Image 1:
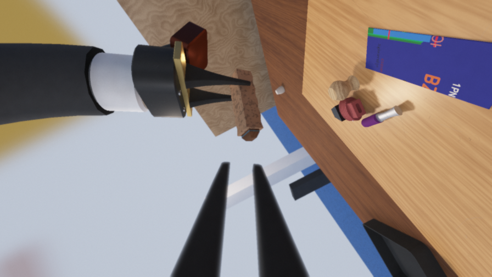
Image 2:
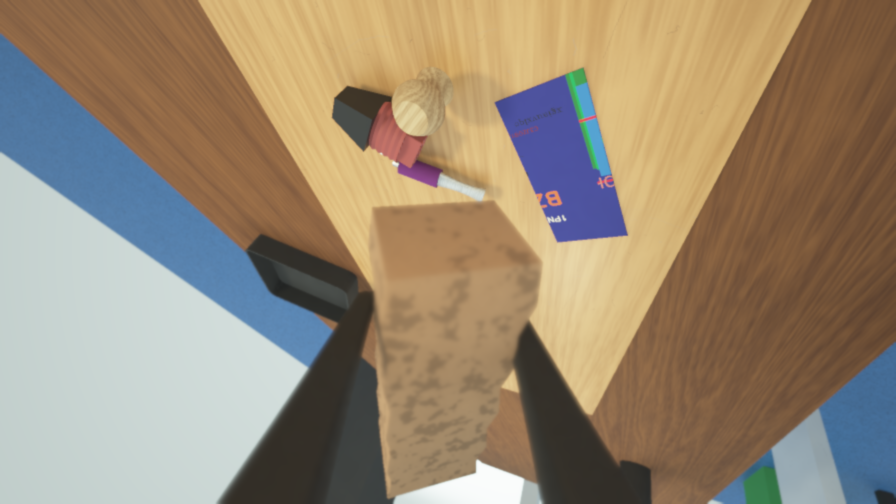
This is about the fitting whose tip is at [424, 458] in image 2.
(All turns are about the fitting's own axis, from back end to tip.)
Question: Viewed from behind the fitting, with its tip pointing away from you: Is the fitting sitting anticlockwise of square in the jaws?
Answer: yes

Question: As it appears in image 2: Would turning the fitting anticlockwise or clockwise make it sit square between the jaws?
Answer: clockwise

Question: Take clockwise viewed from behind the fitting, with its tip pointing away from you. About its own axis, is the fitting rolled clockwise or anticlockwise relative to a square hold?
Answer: anticlockwise
